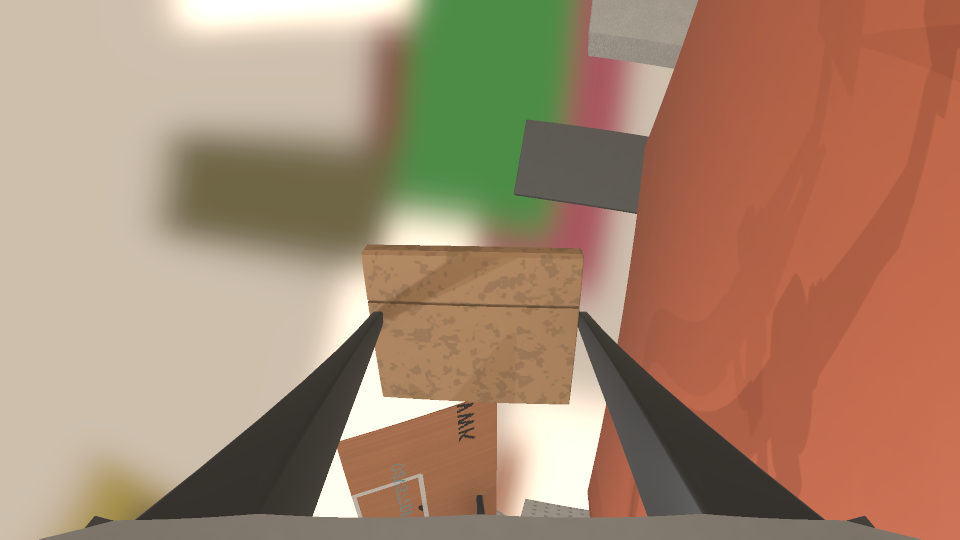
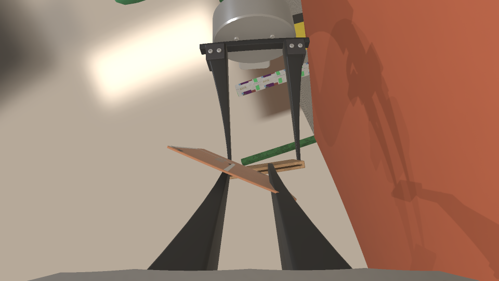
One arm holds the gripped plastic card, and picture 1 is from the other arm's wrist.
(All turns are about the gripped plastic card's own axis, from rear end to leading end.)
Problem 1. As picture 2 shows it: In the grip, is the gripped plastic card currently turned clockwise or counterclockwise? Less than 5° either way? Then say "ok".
Clockwise

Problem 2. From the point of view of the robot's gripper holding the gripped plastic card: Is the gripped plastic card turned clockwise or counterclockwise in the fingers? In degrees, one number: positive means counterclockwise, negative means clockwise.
-23

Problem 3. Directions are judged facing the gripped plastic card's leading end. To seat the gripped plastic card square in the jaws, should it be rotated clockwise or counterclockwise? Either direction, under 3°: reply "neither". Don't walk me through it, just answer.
Clockwise

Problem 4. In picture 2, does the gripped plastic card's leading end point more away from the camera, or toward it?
Away
